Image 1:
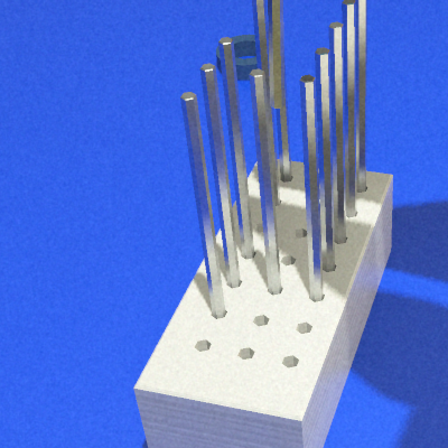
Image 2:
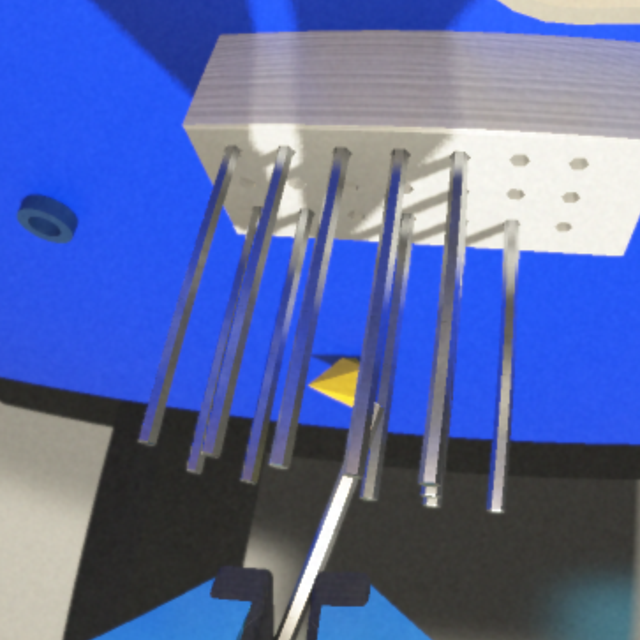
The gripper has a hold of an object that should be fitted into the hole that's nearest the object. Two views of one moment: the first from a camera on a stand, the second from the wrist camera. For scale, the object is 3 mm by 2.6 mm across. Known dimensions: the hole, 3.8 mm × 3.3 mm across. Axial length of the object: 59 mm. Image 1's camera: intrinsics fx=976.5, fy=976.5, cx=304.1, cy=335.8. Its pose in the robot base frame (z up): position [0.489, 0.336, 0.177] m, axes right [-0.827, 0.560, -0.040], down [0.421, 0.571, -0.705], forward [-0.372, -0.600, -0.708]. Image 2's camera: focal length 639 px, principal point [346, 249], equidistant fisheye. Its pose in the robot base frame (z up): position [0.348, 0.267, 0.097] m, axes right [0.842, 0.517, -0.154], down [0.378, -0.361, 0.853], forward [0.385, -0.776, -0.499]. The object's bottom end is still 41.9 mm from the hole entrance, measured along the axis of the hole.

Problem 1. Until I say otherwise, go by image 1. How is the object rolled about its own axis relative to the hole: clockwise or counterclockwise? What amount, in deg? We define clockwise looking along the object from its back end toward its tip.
Unclear from this view: somewhere between 24° clockwise and 4° counterclockwise. I'd look again from closer, or from another side.
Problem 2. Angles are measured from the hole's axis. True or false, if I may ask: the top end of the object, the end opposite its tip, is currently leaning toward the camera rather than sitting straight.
False
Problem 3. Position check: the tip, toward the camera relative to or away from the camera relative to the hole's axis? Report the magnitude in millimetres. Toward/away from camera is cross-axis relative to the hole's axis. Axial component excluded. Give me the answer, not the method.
0 mm
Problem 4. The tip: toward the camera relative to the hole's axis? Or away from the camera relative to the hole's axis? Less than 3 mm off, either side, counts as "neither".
neither
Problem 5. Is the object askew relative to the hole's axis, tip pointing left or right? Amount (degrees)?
left, 3°
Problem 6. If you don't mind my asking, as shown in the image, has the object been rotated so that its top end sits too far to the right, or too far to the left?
Its top end sits 3° too far to the right.
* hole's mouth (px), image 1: [288, 260]
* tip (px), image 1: [277, 106]
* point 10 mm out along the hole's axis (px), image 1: [285, 227]
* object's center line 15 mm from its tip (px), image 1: [276, 33]
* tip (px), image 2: [375, 404]
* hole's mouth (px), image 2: [404, 188]
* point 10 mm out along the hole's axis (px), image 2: [398, 233]
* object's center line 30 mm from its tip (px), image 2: [306, 584]
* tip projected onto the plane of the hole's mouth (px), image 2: [405, 188]
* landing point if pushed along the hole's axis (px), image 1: [288, 261]
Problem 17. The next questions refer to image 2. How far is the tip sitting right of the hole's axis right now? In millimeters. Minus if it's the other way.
0
